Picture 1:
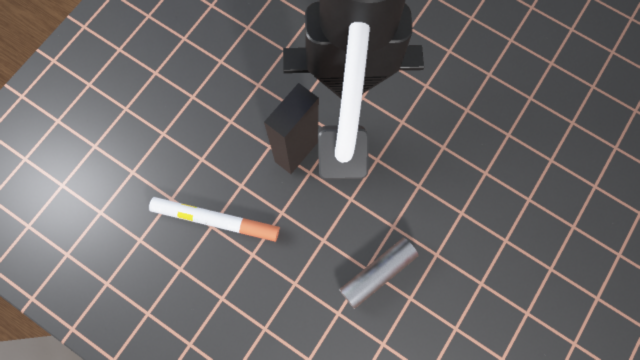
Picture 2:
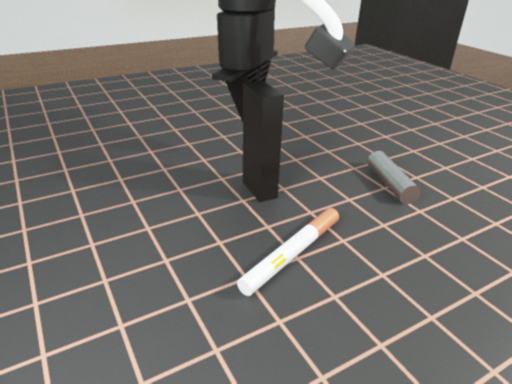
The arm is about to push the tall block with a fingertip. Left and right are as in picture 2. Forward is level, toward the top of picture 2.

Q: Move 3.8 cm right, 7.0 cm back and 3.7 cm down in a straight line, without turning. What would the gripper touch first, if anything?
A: The tall block
